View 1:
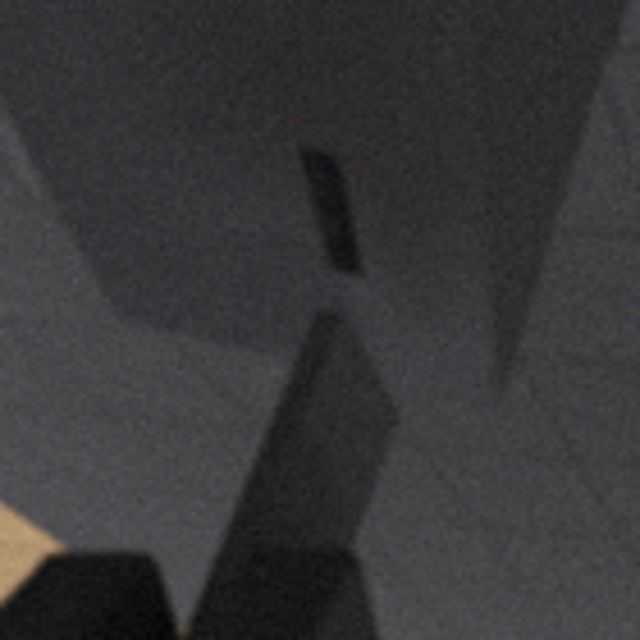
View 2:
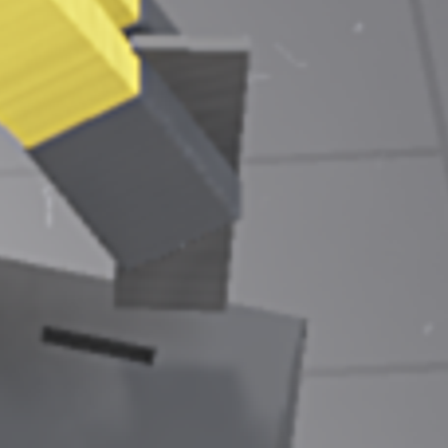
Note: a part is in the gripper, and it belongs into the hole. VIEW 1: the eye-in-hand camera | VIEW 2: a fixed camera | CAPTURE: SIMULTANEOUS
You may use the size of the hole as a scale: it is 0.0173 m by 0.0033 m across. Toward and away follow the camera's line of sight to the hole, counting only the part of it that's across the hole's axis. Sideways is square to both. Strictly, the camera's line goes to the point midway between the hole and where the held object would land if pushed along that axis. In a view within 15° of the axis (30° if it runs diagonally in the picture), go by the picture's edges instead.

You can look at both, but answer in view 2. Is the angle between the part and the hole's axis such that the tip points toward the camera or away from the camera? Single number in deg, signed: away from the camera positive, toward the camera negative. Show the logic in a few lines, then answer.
If it were straight, the part would be seen about 39° from end-on
It's seen about 38° from end-on
Its back end leans 39 - 38 = 1° toward the camera, so its tip points away from the camera
So: 1
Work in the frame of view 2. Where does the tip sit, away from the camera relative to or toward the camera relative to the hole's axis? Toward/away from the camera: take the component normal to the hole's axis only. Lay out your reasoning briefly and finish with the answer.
View 2: tip at (169, 304), hole at (97, 345)
View 1: tip at (362, 363), hole at (333, 215)
Let g be the gap along the axis, d the offset away from view 2's camera, and s the offset to the right in view 2
s ≈ 10.1 mm
In view 2 it looks 6.8 mm out along the axis: 0.62 g + 0.78 d - 0.01 s = 6.8
In view 1 it looks 11.2 mm out along the axis: 0.85 g - 0.25 d + 0.47 s = 11.2
Solving: g = 8.3 mm, d = 2.3 mm
So: Away
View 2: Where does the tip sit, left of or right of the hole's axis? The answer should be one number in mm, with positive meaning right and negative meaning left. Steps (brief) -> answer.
Tip at (169, 304), hole at (97, 345)
Gap along the axis ≈ 8.3 mm
Pushed straight in, it lands at (166, 339)
Its miss has a component of 68.4 px right
Scale that way ≈ 6.78 px/mm
Offset = 68.4 / 6.78 = 10.1 mm
So: 10.1
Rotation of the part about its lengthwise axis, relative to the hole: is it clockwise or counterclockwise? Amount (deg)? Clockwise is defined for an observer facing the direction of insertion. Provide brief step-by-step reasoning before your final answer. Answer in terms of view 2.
Across its tip, its midline runs from (113, 302) to (225, 306)
Matched to the hole, that would run from (114, 293) to (224, 315)
So it's rolled about 12° counterclockwise
So: 12 deg counterclockwise
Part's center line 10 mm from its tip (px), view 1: (326, 455)
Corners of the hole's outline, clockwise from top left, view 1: (297, 144), (337, 155), (364, 278), (329, 269)
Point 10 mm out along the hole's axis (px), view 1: (297, 310)
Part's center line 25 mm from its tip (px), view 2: (177, 197)
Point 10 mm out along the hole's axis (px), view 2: (100, 302)
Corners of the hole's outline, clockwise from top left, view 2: (42, 325), (156, 348), (152, 365), (38, 341)
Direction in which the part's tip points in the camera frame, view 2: [0.06, 0.65, 0.75]
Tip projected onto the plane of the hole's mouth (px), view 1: (388, 289)
